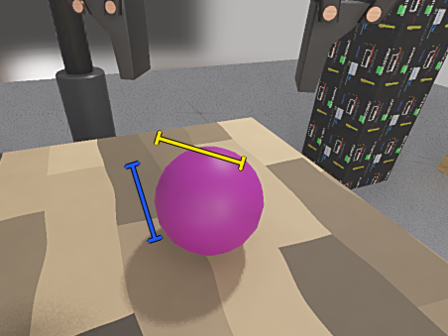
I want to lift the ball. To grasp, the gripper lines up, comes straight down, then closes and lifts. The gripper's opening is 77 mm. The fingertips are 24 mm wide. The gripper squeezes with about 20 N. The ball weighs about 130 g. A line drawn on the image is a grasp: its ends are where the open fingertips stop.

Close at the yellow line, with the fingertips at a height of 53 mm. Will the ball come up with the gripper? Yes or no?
No
